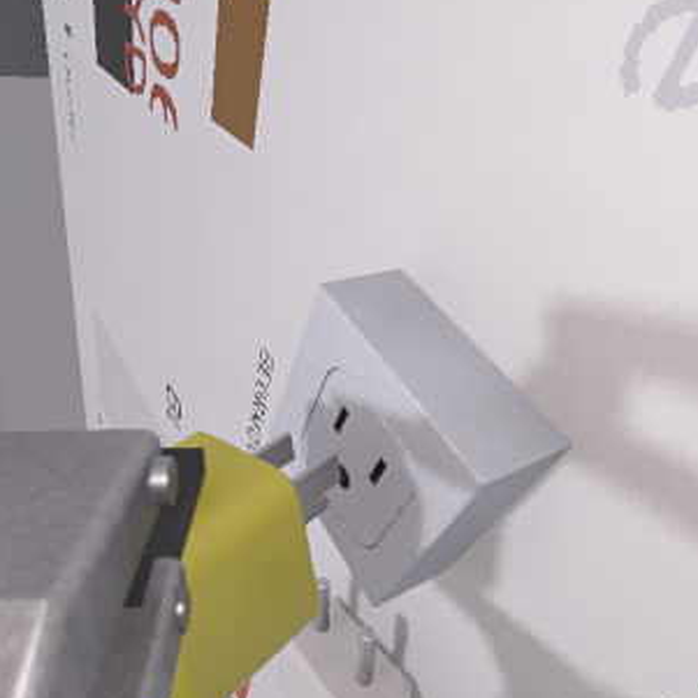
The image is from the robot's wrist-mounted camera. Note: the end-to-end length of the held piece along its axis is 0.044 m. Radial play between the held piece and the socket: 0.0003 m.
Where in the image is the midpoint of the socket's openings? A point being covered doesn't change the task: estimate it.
(350, 460)
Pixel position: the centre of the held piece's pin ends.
(317, 474)
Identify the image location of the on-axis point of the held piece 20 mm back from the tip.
(242, 529)
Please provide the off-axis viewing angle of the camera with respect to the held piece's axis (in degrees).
58
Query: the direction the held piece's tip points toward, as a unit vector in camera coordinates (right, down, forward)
[0.74, -0.41, 0.54]
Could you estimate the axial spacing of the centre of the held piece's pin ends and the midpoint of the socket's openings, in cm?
0.50
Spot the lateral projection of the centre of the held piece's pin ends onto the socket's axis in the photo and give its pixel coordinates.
(329, 467)
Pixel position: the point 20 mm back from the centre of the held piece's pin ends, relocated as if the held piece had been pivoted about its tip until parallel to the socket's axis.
(229, 507)
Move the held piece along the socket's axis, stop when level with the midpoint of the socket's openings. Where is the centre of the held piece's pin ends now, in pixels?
(337, 467)
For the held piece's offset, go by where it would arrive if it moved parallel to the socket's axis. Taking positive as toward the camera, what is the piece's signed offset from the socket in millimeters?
-5.7 mm
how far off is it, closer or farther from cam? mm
farther, 5.7 mm
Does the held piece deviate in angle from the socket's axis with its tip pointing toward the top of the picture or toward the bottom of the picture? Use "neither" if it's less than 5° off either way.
up
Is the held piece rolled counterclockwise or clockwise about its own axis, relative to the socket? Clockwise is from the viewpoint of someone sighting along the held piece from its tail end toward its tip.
counterclockwise
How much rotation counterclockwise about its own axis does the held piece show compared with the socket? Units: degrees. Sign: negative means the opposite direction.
+30
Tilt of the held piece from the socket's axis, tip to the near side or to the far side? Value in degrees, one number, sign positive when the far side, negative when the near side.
+4
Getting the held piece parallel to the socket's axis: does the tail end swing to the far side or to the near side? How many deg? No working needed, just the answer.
4° to the far side
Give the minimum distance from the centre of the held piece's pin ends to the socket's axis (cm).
0.57
